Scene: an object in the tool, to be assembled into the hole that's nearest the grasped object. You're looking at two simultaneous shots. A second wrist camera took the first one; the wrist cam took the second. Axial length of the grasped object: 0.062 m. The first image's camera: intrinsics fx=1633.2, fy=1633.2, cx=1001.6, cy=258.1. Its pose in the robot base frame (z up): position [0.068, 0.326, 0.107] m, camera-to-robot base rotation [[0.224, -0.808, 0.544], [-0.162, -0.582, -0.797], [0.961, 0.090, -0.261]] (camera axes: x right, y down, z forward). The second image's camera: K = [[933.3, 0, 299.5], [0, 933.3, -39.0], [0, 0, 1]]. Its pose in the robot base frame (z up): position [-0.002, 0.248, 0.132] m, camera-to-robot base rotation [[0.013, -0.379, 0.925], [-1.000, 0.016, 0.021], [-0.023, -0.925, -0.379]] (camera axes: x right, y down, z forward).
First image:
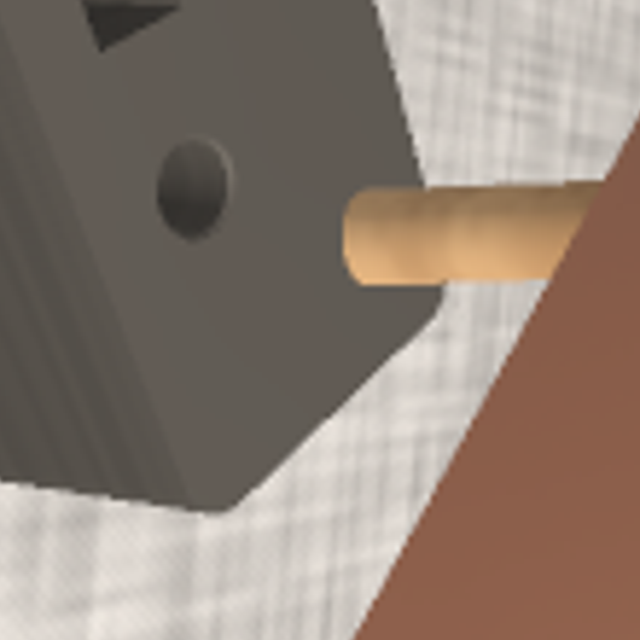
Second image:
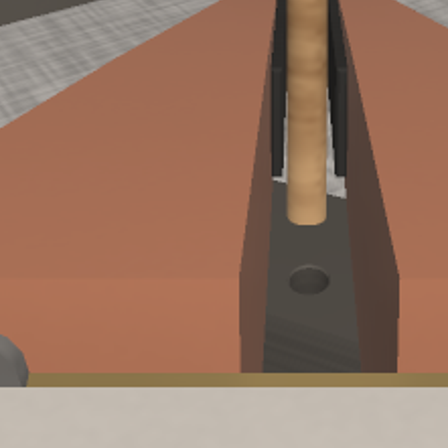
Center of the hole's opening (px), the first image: (197,188)
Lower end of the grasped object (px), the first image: (368,238)
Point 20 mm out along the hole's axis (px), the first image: (458,213)
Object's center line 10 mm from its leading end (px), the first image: (516,232)
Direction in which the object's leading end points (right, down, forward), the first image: [-0.99, 0.03, 0.15]
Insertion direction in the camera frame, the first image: [-0.96, -0.09, 0.26]
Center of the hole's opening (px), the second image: (309,279)
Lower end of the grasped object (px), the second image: (306,215)
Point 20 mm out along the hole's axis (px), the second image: (306,176)
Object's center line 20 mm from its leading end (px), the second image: (307,93)
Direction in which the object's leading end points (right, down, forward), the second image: [0.00, 0.98, 0.22]
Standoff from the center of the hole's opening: 15 mm
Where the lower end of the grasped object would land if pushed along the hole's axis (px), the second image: (308,290)
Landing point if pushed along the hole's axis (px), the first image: (177,218)
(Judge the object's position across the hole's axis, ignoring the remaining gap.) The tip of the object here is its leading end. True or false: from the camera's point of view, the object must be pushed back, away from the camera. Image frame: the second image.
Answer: True
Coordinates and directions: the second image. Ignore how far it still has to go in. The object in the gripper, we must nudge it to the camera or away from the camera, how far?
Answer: Away from the camera, 3 mm.
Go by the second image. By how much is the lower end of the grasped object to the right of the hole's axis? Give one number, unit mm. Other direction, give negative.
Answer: 0
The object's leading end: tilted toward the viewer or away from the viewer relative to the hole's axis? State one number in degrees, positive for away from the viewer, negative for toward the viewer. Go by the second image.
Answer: -10
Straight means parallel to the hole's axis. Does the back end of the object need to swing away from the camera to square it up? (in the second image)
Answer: No
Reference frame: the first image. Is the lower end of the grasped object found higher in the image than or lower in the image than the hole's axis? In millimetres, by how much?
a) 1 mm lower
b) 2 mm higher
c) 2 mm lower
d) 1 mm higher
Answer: c
